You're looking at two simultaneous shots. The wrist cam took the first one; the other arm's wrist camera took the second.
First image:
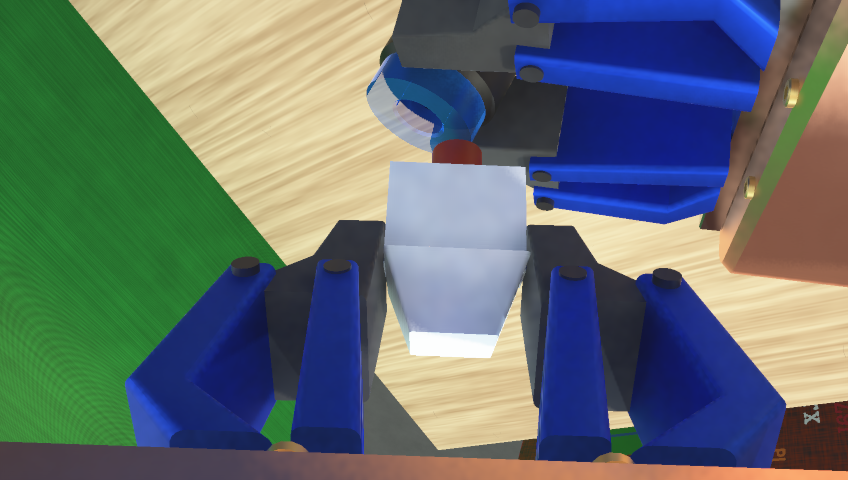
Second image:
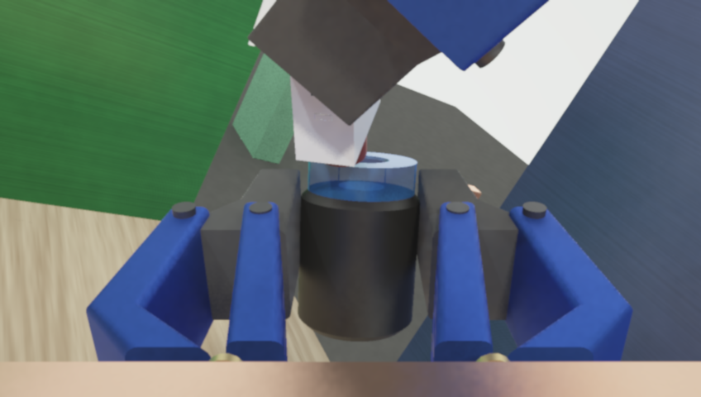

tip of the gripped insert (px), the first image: (457,152)
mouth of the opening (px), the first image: (418,118)
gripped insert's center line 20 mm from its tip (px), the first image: (454,235)
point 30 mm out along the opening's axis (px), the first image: (351,232)
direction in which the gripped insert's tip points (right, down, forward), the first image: [0.04, -0.91, 0.42]
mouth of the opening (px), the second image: (362,159)
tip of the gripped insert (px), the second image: (342,154)
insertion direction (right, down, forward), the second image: [-0.05, 0.98, 0.21]
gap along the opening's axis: 2.2 mm
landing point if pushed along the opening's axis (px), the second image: (341,164)
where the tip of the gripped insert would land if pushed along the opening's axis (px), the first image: (461,144)
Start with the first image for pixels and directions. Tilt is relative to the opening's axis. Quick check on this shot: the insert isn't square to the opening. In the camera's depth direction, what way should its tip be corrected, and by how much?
Toward the camera, 8°
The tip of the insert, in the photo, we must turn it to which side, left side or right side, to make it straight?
right
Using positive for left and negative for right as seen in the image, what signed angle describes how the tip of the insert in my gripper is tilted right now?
23°
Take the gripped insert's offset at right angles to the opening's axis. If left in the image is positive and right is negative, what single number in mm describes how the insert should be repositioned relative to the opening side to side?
+10.9 mm
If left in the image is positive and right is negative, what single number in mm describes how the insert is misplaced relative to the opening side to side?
-10.9 mm
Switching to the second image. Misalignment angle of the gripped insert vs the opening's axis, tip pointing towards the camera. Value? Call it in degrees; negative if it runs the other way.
-24
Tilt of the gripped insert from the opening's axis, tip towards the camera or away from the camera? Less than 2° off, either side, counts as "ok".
away
